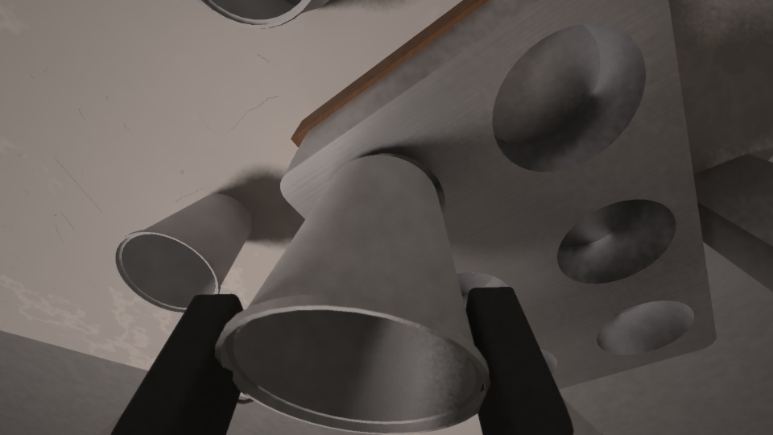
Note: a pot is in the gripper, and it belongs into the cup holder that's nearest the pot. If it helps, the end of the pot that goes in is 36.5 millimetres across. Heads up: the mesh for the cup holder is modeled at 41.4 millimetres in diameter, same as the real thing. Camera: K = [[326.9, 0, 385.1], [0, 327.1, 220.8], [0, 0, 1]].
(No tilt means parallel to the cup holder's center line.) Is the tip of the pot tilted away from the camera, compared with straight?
No
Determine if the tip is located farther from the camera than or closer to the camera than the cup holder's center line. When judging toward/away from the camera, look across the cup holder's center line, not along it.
Closer
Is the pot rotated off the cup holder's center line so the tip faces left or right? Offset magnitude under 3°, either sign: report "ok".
Right
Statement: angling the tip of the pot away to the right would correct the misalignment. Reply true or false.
false
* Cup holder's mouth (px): (385, 208)
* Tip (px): (382, 204)
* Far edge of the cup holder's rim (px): (384, 252)
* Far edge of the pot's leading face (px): (382, 243)
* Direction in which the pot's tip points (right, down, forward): [0.10, -0.64, 0.76]
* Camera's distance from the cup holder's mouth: 11.4 cm
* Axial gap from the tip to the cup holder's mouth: 4.4 mm
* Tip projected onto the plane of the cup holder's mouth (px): (382, 197)
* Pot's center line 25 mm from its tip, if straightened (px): (381, 255)
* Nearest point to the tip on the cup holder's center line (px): (385, 215)
